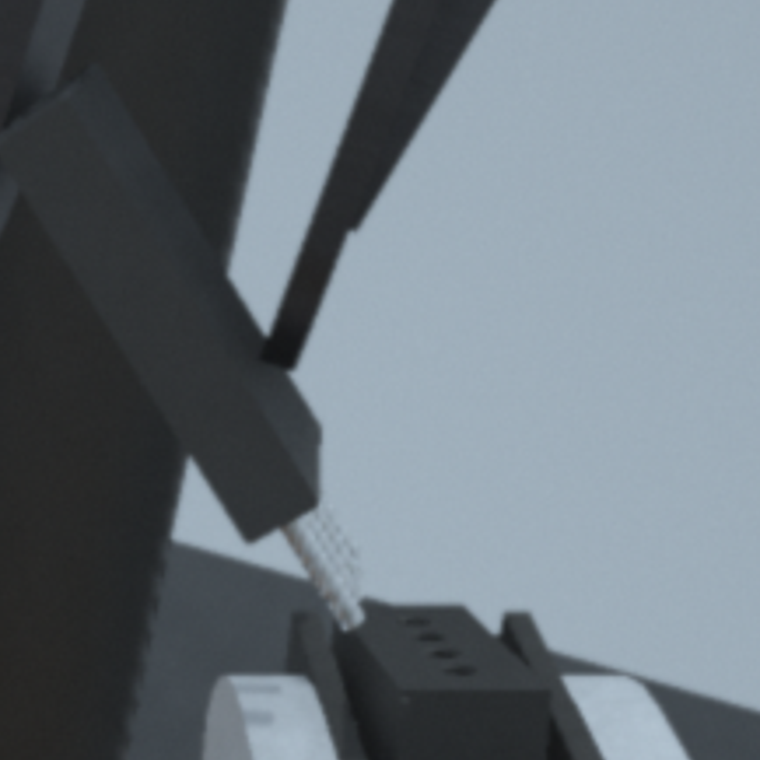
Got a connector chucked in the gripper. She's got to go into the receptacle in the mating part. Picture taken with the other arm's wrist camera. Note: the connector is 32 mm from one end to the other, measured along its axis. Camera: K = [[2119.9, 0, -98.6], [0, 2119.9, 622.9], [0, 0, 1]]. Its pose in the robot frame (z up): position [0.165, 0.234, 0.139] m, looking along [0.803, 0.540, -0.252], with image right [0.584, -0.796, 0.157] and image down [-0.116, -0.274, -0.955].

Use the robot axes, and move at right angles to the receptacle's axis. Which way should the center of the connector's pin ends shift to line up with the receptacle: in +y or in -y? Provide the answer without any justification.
-y
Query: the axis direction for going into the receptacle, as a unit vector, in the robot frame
[0.09, -0.13, -0.99]
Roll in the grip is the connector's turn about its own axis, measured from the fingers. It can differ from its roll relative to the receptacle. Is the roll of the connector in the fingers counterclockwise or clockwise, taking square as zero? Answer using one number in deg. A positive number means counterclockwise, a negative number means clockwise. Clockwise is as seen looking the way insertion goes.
4
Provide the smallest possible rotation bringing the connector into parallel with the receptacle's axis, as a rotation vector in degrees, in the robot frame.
[28, 19, 0]
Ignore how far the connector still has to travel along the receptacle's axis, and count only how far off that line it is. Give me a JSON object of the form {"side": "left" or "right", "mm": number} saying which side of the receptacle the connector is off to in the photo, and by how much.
{"side": "left", "mm": 4.7}
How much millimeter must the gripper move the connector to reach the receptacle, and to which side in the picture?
4.7 mm to the right
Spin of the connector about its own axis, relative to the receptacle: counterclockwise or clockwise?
clockwise
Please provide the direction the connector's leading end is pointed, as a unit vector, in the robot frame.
[0.39, -0.55, -0.74]
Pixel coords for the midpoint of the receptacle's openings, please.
(434, 644)
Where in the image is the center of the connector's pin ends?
(353, 590)
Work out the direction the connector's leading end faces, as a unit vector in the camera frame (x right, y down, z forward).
[0.55, 0.81, 0.20]
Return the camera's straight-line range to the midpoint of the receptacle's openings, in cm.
12.5 cm
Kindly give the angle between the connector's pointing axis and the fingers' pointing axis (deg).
51 degrees
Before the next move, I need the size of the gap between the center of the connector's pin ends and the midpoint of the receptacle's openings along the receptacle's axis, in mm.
3.3 mm
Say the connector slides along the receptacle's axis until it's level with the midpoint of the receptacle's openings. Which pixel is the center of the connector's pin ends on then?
(350, 646)
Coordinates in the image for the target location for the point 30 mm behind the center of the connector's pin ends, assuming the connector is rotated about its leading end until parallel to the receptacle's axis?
(384, 41)
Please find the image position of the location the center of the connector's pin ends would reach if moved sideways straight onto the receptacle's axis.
(438, 588)
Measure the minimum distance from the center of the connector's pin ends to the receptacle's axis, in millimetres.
4.9 mm
